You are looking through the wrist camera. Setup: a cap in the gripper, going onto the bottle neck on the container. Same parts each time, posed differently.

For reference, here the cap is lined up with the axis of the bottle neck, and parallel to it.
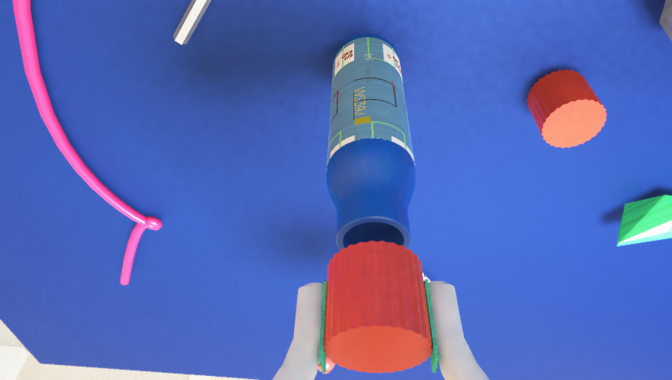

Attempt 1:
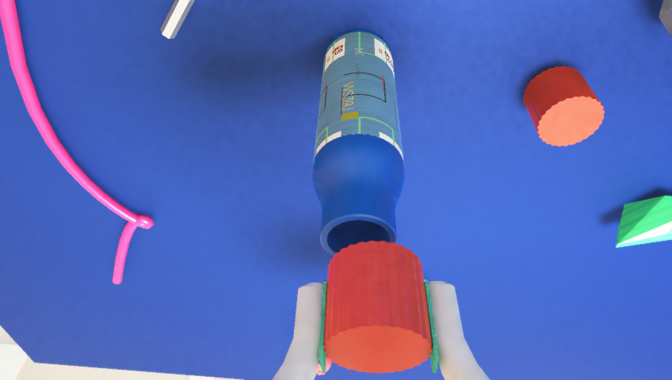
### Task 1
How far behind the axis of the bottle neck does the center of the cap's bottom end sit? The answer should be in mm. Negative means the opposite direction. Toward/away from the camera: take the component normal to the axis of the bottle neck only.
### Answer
4.7
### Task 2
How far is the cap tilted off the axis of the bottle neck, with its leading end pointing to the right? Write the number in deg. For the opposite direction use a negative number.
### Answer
0
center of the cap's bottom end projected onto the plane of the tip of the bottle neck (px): (374, 249)
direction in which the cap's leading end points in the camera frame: [0.04, -0.72, 0.70]
